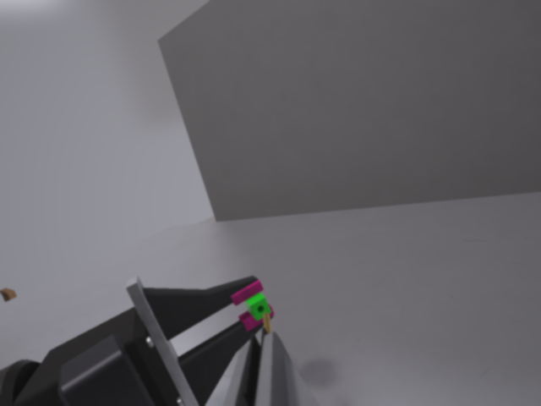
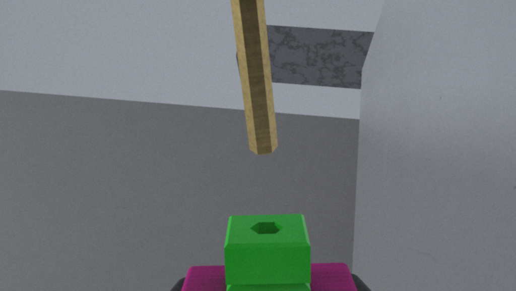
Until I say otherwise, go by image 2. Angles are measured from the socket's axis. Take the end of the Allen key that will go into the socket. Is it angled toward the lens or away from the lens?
Away from the lens

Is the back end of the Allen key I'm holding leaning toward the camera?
Yes.

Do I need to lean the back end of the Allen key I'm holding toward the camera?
No.

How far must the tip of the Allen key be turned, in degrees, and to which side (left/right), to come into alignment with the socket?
4.3 degrees, left

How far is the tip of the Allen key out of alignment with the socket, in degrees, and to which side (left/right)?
4.3 degrees, right

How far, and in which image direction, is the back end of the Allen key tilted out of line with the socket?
4.3° to the left
